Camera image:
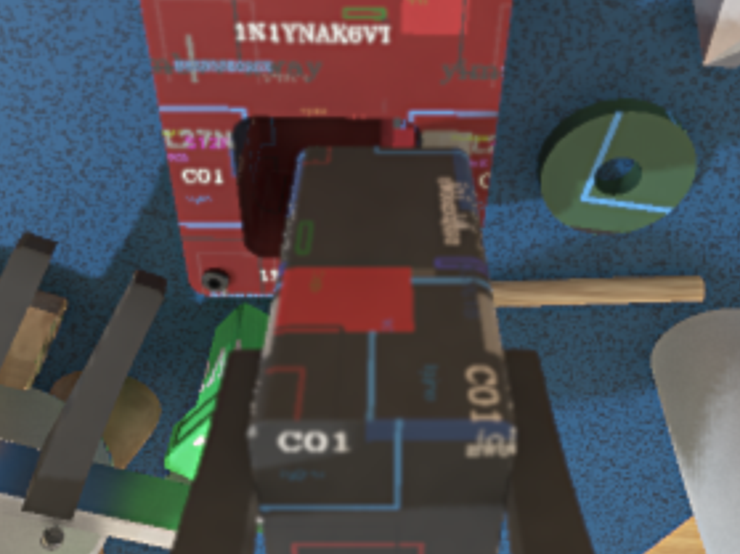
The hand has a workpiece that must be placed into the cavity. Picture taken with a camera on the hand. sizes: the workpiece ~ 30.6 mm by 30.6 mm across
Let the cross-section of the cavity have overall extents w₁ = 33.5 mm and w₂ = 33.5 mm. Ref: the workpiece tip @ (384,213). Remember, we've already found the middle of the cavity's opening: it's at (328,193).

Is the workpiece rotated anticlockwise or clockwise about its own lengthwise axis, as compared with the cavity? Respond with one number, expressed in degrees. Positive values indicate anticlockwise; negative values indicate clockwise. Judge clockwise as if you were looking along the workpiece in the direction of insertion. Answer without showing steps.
1
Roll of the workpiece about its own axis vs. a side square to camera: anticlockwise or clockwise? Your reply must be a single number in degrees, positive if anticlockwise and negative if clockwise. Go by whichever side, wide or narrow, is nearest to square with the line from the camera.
0
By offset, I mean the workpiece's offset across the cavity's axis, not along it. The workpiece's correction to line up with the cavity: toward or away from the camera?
Toward
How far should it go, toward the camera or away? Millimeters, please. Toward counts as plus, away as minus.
+4 mm
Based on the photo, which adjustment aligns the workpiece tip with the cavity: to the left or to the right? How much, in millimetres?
10 mm left
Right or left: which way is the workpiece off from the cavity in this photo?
It's off to the right.
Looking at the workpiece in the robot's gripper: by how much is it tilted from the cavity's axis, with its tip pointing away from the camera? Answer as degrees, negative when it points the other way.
2
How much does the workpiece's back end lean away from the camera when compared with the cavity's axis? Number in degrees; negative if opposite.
-2
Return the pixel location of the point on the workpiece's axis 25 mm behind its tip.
(383,313)
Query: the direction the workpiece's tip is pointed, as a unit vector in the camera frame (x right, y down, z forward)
[-0.01, -0.52, 0.85]
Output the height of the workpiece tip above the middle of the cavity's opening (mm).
1
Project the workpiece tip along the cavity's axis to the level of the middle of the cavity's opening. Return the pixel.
(384,211)
